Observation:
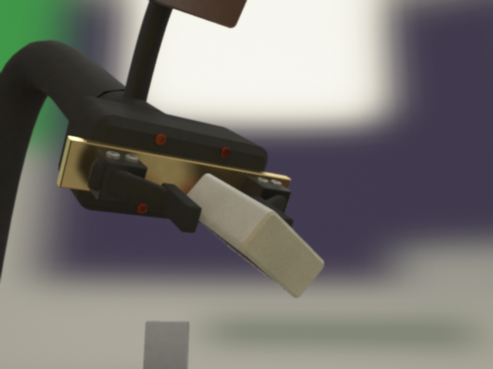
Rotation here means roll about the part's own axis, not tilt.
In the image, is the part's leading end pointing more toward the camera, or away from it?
toward
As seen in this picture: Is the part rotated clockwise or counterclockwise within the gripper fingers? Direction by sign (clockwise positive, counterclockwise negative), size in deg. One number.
30.0
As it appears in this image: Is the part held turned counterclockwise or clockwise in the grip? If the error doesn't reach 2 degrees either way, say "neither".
clockwise
